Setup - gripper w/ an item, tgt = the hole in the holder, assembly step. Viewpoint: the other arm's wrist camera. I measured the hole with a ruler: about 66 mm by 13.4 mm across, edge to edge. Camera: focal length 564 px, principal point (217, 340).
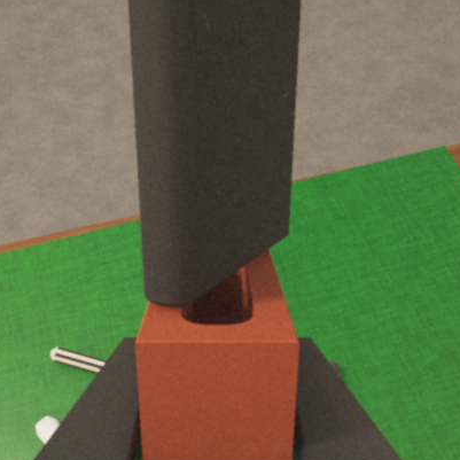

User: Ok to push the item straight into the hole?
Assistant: No. Turn the item 24° counterclockwise, as seen from its rear end. Shift the item 2.7 mm left and 1.8 mm toward the camera. Then push it straight in.
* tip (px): (229, 262)
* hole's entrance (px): (217, 268)
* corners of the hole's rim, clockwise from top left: (193, 234), (241, 234), (256, 325), (178, 325)
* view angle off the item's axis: 74°
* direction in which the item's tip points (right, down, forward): [0.00, 0.91, 0.41]
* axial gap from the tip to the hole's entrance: 1.0 mm
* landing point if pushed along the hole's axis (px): (229, 266)
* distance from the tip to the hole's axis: 3.2 mm
